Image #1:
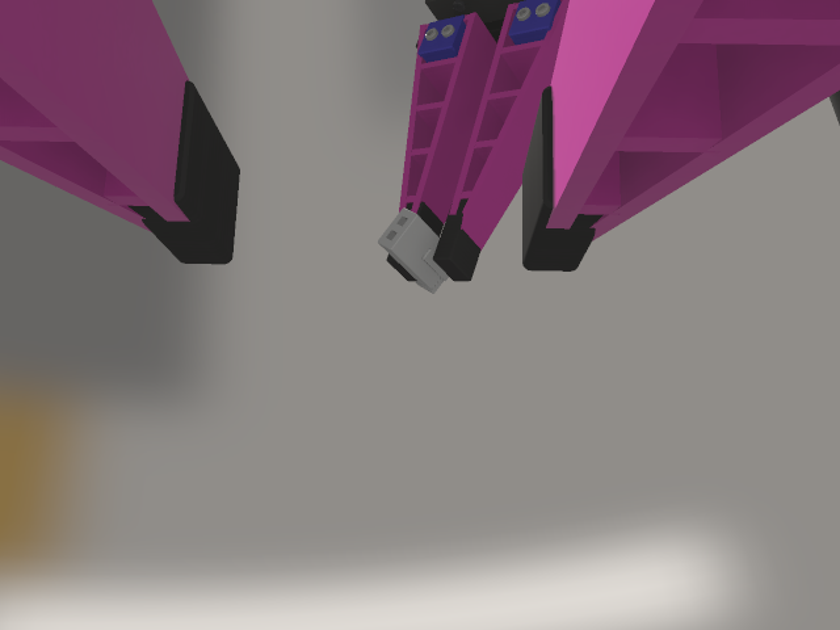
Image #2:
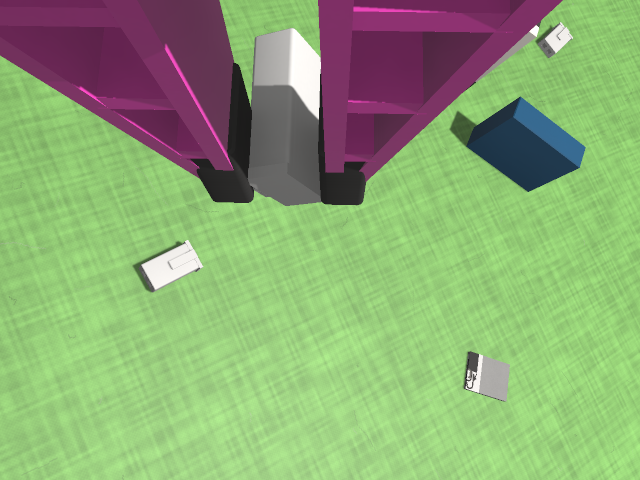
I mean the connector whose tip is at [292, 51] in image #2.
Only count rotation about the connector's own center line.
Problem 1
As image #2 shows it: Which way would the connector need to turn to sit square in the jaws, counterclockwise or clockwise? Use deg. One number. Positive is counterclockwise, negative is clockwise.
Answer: -23.9

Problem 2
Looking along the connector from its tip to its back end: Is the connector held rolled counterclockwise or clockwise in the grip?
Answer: Clockwise

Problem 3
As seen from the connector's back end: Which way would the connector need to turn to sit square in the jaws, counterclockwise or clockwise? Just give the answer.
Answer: Clockwise
